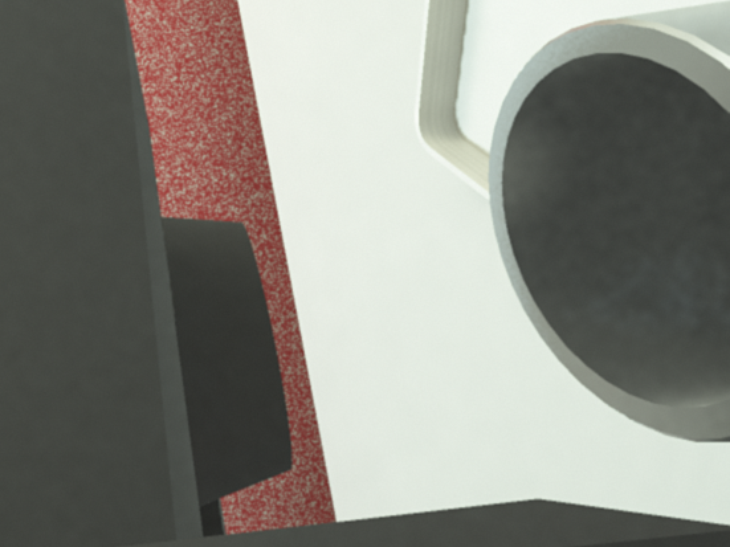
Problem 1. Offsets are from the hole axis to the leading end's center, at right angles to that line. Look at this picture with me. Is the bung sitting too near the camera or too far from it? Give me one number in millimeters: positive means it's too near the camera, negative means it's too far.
-7.8 mm

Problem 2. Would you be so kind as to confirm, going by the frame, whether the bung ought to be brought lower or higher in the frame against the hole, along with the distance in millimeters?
Higher, 5.0 mm

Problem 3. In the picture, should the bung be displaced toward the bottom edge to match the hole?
No

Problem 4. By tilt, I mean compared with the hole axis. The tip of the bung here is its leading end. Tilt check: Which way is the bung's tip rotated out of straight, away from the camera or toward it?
The tip is rotated 9° toward the camera.

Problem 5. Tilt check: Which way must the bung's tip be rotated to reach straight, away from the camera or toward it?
The tip must be rotated 9° away from the camera.

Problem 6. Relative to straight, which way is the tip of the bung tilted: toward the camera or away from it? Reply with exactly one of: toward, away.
toward
